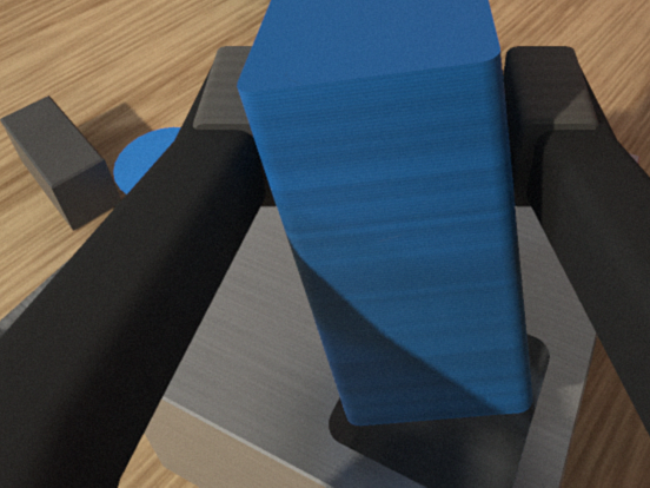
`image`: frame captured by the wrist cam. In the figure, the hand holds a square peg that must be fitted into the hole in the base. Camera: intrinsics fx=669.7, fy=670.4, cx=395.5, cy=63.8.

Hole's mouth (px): (443, 386)
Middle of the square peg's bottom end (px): (435, 336)
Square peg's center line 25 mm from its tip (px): (413, 228)
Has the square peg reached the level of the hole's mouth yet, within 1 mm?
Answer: No
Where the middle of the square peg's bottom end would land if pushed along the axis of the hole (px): (433, 362)
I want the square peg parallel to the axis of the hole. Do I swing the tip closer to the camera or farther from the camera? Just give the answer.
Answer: Farther
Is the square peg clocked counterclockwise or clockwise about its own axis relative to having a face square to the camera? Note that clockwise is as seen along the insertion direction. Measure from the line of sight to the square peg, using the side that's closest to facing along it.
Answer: Clockwise
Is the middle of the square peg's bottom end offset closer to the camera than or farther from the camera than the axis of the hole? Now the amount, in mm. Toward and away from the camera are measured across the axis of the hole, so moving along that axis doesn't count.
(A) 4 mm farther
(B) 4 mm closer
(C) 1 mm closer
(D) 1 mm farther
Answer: A
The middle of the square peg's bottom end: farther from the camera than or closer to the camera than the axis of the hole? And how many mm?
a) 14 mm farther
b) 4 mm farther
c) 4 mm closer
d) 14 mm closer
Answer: b
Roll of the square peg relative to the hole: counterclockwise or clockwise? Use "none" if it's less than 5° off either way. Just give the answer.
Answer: Counterclockwise
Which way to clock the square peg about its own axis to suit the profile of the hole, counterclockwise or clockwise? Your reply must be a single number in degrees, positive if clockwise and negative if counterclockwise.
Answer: 25
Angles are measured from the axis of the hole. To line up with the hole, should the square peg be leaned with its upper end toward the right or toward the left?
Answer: Its upper end should be leaned toward the right.
